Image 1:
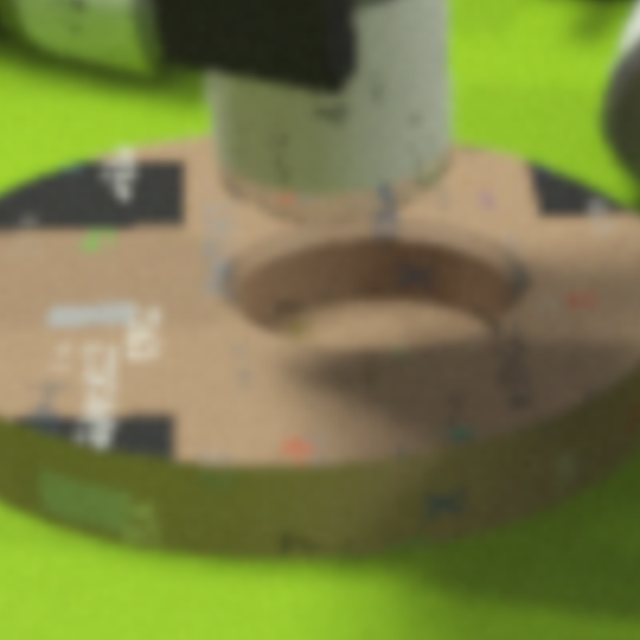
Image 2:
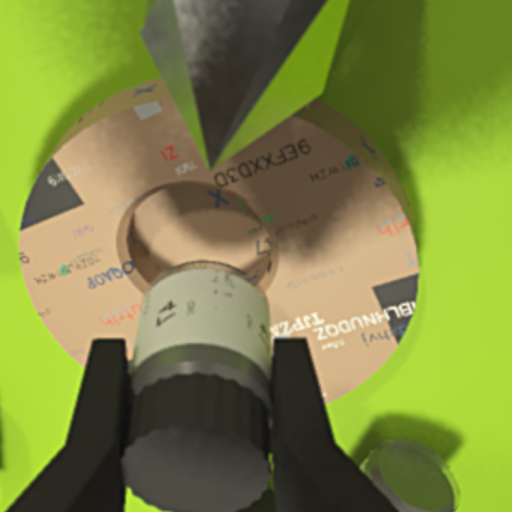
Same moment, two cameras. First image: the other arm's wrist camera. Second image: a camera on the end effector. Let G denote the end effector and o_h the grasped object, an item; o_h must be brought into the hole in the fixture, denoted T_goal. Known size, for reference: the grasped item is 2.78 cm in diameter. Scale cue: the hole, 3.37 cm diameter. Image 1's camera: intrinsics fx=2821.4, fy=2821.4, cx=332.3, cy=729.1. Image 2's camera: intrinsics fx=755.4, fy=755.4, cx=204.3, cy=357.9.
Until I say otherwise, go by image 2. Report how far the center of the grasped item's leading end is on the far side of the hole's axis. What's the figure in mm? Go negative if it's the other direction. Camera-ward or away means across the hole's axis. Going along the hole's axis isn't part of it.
2.2
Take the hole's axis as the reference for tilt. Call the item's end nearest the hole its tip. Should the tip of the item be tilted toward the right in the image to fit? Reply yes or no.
yes
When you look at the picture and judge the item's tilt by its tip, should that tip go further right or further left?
The tip should go further right.
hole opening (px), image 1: [374, 279]
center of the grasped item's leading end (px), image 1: [335, 174]
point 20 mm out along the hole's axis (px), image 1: [373, 123]
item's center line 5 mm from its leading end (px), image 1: [332, 136]
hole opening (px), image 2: [196, 253]
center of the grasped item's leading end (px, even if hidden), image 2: [205, 306]
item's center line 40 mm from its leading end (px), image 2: [196, 450]
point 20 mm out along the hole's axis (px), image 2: [182, 309]
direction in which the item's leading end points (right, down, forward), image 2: [0.04, -0.69, 0.72]
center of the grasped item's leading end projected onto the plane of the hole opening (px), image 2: [214, 266]
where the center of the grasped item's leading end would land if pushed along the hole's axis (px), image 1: [337, 289]
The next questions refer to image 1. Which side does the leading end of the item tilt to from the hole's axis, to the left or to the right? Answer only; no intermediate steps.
right
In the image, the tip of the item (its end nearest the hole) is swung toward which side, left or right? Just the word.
right
